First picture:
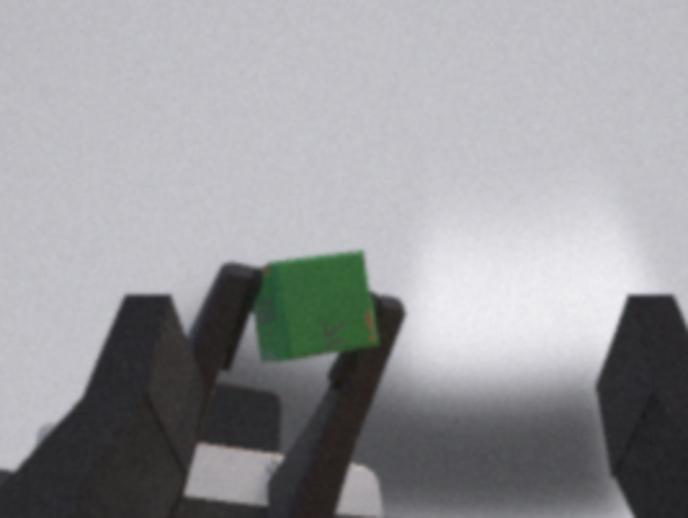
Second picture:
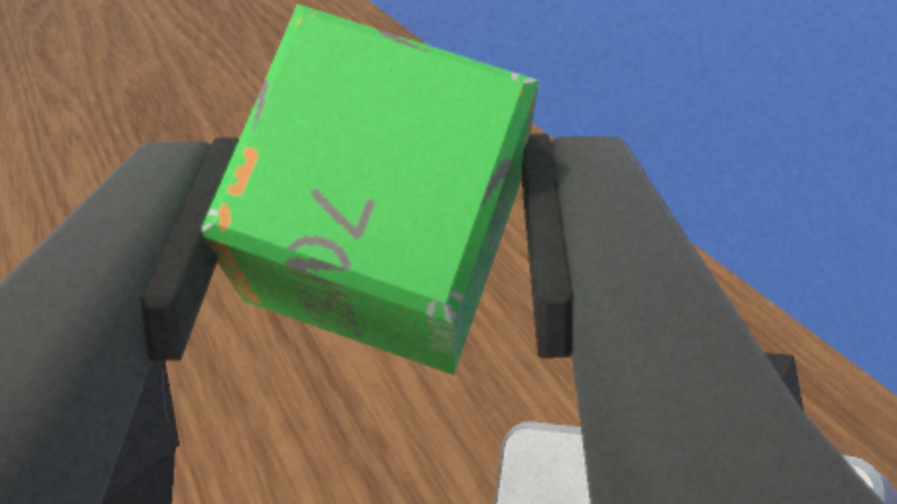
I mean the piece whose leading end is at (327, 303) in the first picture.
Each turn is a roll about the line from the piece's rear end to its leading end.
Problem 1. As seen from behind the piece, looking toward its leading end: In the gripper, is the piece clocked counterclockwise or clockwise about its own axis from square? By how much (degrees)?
Clockwise, 20°

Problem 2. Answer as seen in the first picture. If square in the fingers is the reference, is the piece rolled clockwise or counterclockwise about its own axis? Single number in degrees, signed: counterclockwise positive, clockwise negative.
20

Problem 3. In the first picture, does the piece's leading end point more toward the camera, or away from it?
Toward
